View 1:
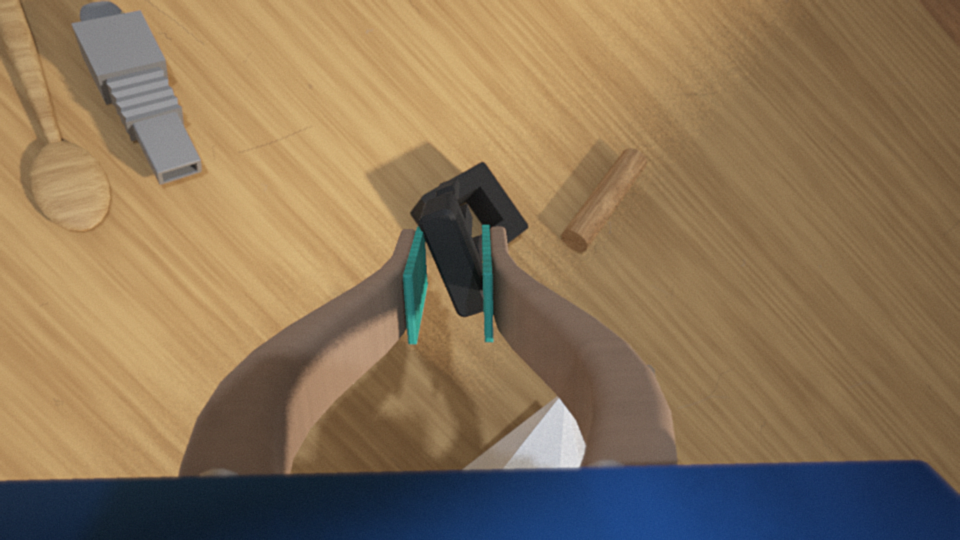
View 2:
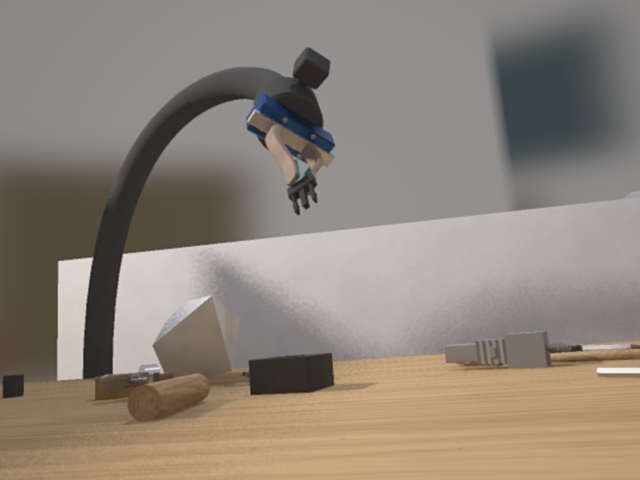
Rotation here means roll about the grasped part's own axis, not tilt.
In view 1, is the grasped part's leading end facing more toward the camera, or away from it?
away
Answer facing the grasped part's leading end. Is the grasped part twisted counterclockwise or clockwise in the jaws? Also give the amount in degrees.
clockwise, 19 degrees
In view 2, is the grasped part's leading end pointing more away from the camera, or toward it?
toward
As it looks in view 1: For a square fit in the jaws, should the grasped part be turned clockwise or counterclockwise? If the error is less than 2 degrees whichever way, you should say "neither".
clockwise
